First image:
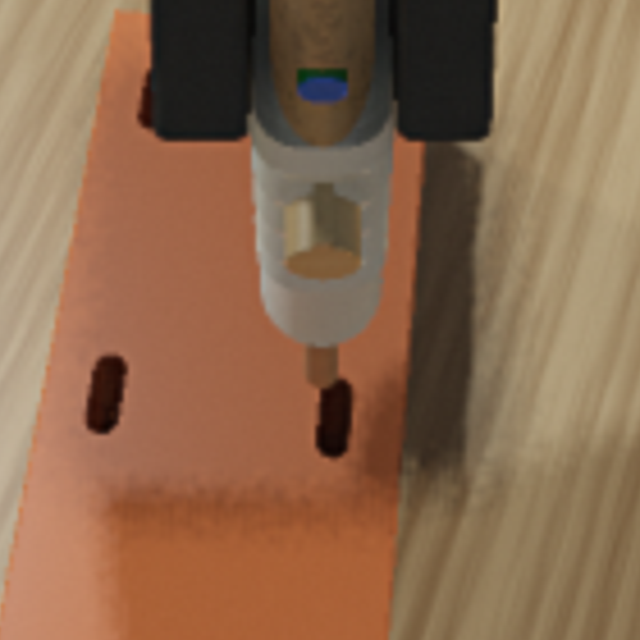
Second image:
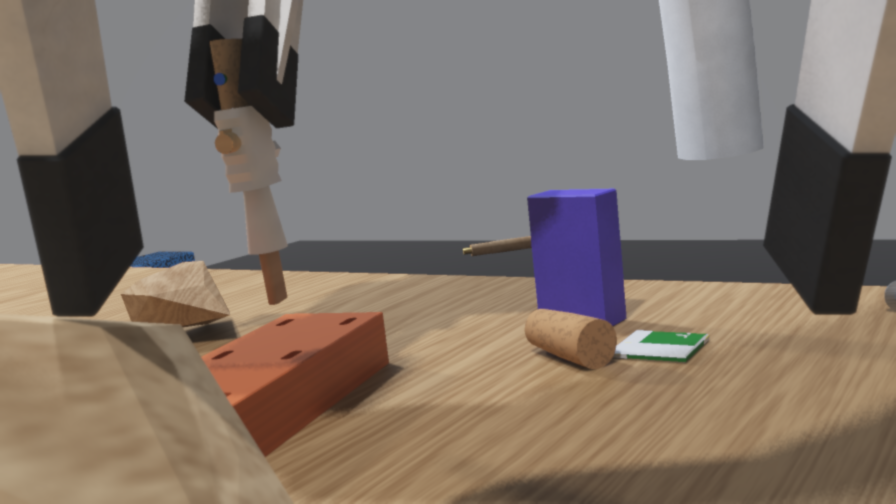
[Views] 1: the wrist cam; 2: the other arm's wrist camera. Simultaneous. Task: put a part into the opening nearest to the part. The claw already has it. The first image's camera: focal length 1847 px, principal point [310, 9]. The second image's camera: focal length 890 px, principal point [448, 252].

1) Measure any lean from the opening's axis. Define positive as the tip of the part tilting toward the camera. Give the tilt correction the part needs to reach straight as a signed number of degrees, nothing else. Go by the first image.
2
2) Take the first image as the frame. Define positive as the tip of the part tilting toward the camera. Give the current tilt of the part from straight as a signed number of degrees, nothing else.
-2
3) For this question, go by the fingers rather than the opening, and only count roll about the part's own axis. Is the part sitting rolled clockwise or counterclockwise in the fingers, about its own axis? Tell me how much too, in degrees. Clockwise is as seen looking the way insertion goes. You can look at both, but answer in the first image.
0°
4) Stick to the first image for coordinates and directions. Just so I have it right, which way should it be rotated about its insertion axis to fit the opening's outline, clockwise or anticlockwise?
Clockwise
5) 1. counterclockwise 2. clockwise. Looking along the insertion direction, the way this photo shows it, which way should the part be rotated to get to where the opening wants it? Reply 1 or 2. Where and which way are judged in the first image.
2
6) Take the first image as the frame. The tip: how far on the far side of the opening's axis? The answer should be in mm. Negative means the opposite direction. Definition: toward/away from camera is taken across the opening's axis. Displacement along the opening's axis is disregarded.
0.3
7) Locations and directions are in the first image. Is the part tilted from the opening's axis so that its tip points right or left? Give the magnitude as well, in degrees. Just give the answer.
2° right
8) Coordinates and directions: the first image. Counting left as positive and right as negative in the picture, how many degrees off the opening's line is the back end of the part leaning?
2°
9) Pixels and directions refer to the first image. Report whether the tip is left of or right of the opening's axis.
Left
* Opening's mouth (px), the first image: [334, 417]
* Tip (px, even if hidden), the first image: [321, 347]
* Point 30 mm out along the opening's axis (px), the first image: [347, 292]
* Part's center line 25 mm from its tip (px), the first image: [321, 238]
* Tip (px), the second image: [278, 301]
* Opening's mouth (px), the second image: [291, 354]
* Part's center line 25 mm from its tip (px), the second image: [262, 219]
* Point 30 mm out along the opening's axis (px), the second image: [277, 257]
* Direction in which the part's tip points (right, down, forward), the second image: [0.15, 0.97, 0.20]
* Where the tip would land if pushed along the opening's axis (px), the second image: [286, 354]
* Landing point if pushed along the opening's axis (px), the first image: [316, 412]
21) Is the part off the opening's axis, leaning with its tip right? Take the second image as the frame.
Yes
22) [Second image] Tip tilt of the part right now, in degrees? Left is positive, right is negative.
-3°
